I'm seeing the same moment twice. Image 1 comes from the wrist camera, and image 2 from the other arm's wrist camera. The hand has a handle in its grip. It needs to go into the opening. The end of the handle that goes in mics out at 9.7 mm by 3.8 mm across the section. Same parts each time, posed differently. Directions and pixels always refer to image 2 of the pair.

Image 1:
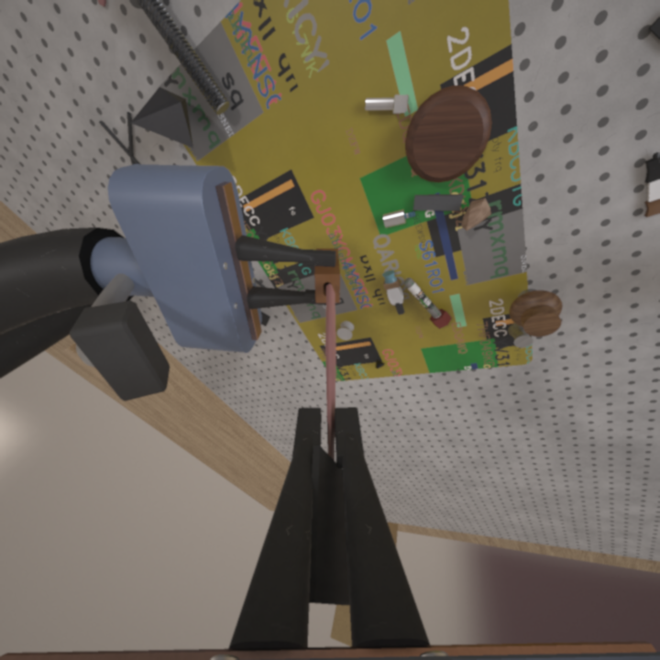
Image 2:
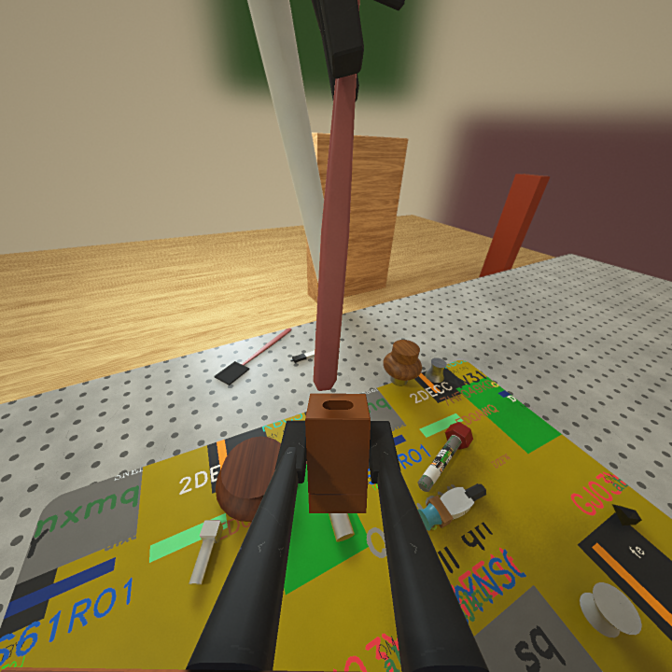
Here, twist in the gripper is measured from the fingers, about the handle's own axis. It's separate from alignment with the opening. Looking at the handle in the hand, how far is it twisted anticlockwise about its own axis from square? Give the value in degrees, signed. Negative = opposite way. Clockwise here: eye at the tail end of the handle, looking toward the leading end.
21

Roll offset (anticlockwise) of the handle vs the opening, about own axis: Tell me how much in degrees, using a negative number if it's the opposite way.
21

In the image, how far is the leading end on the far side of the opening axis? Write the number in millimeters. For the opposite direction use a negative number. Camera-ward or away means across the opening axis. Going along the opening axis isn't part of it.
2.4

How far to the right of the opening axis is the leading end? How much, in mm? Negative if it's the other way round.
-5.4

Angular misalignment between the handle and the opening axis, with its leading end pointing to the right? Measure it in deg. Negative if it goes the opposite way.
-4
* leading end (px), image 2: [324, 389]

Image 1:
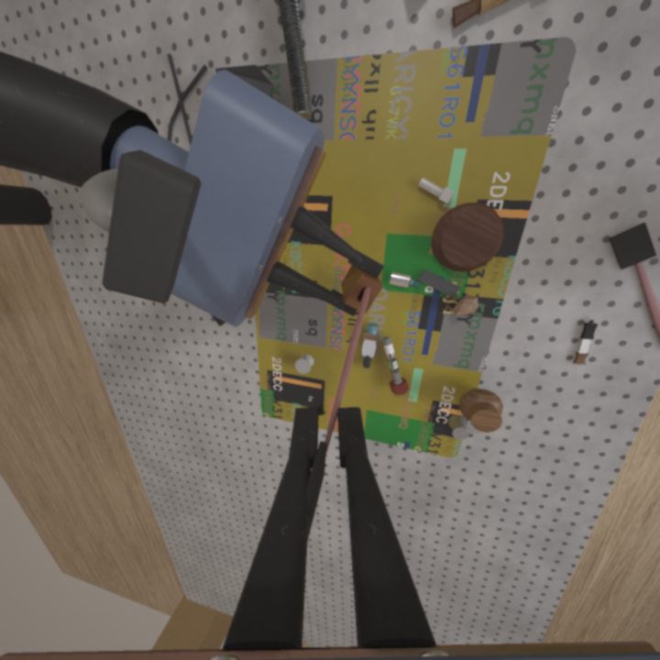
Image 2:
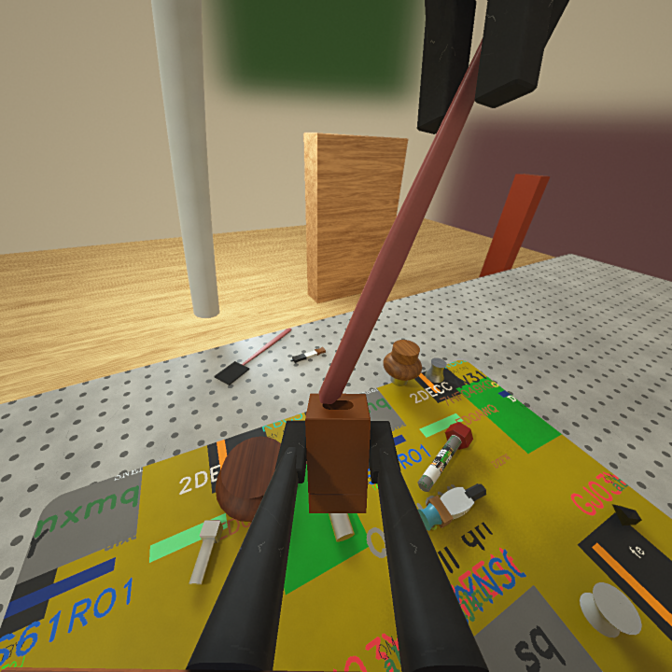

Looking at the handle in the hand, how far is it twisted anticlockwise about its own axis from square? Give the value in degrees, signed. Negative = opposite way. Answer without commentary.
-2

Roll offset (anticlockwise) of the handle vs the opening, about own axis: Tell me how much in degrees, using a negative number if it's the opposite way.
24

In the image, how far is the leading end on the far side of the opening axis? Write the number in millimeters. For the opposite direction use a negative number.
0.6

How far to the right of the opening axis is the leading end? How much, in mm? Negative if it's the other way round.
-4.6

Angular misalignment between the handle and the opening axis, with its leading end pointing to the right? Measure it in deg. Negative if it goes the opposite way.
-21
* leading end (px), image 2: [326, 401]

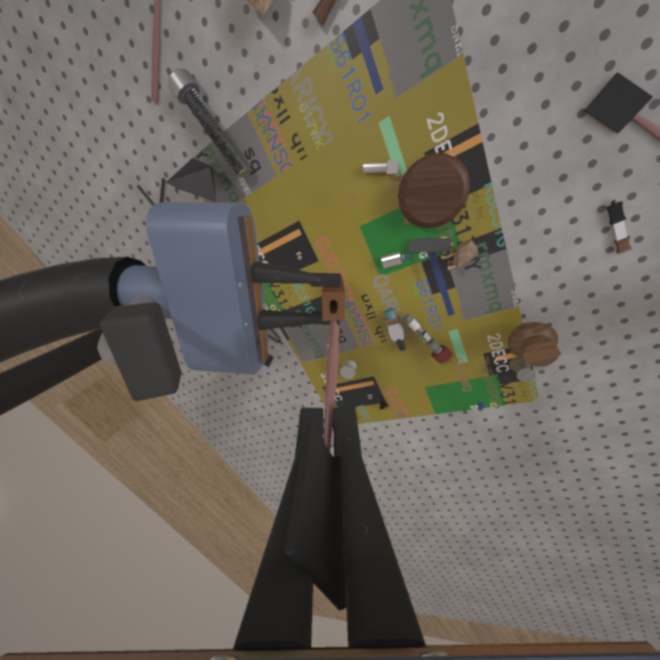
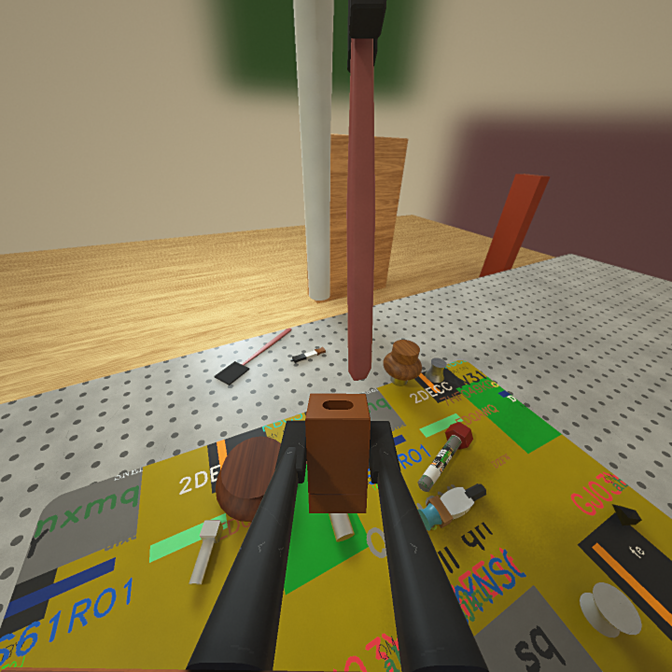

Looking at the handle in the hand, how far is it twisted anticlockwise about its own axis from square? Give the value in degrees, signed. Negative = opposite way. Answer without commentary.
24

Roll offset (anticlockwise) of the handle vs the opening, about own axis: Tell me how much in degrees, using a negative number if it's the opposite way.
24

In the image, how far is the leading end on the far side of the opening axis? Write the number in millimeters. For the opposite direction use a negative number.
1.4

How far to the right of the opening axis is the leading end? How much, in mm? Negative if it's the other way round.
8.5

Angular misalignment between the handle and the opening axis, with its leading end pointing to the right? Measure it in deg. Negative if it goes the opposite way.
1
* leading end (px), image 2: [359, 378]

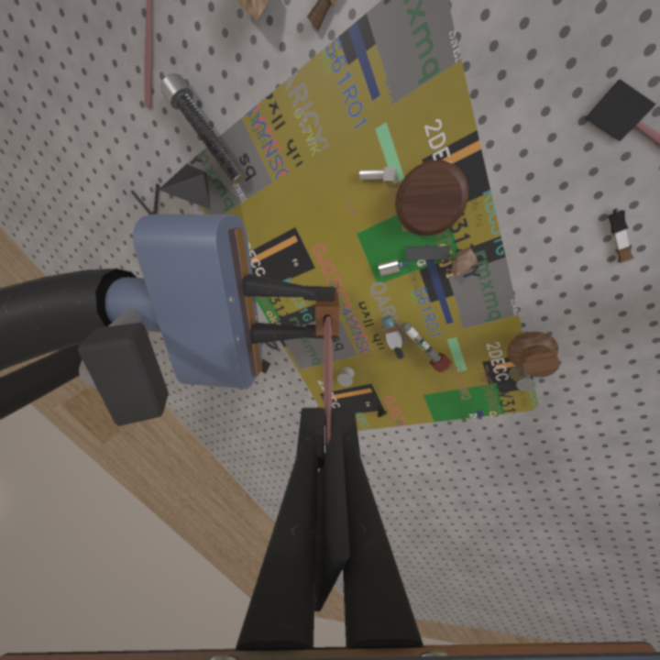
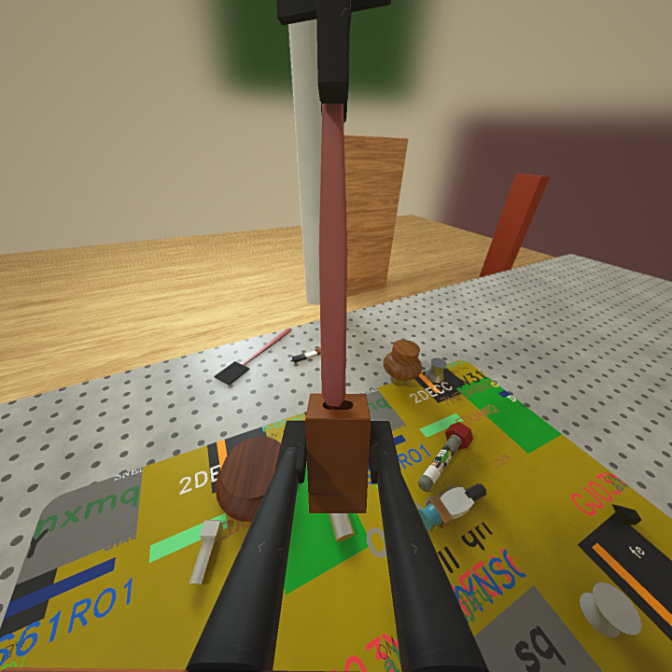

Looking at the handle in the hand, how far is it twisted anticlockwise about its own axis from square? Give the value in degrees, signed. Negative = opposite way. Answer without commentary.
-13

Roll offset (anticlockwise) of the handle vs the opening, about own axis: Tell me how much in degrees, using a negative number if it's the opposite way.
-13

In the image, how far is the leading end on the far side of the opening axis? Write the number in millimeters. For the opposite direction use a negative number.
0.0

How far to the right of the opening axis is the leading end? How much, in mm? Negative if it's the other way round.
-1.7

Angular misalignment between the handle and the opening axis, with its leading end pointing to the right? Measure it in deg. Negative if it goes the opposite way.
0
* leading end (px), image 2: [333, 404]

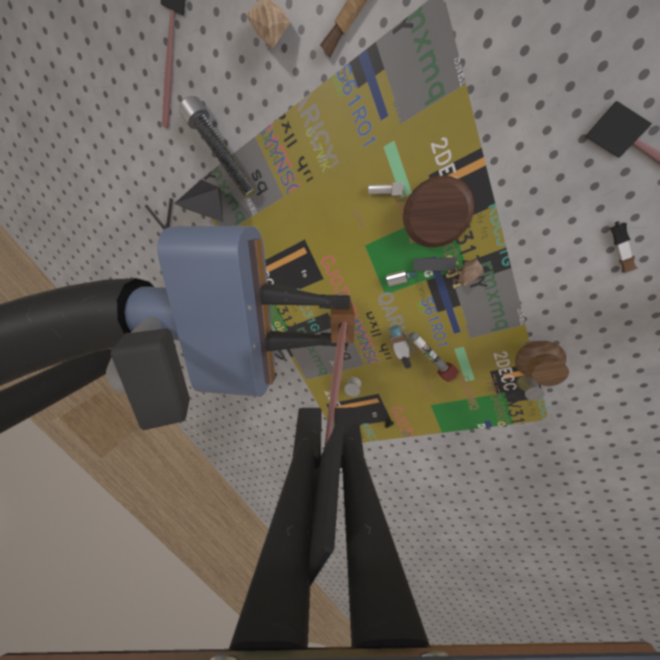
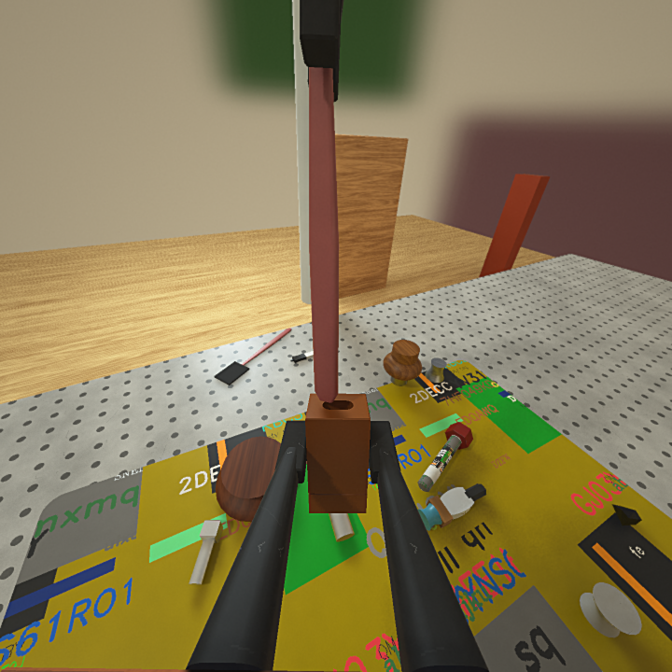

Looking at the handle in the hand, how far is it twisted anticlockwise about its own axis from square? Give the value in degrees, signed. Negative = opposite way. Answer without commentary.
-19

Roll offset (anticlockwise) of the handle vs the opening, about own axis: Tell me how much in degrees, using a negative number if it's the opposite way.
-19

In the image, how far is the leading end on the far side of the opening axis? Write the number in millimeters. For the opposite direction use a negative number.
0.1

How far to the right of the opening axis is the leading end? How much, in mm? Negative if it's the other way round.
-4.6
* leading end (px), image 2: [326, 400]

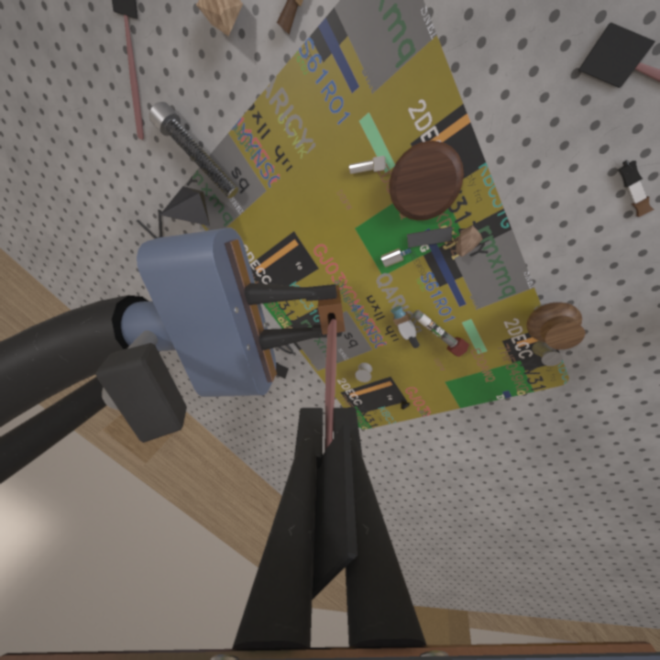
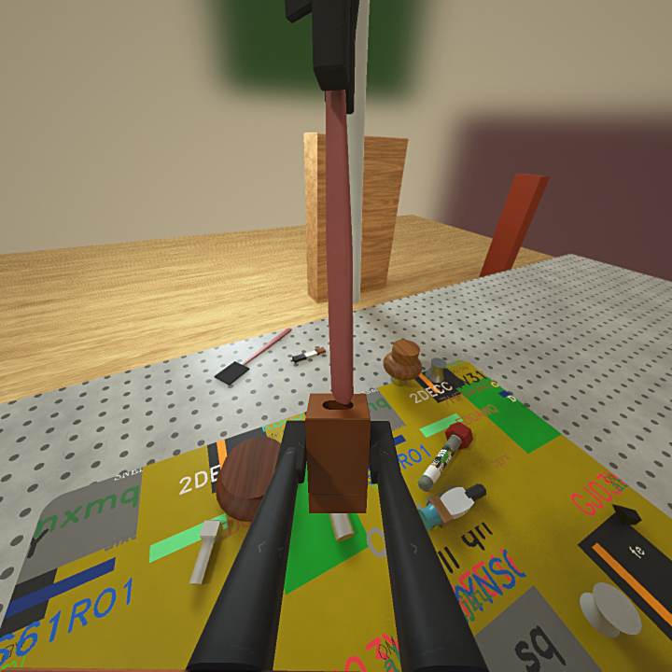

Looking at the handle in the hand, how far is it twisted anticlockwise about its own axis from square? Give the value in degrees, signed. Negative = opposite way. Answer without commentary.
-26

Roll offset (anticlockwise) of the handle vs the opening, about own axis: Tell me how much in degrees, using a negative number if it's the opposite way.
-34

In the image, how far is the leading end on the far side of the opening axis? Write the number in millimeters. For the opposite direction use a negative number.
0.0

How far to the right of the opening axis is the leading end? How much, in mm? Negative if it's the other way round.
1.8

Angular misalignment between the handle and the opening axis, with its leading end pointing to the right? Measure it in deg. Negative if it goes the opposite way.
2
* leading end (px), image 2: [342, 401]
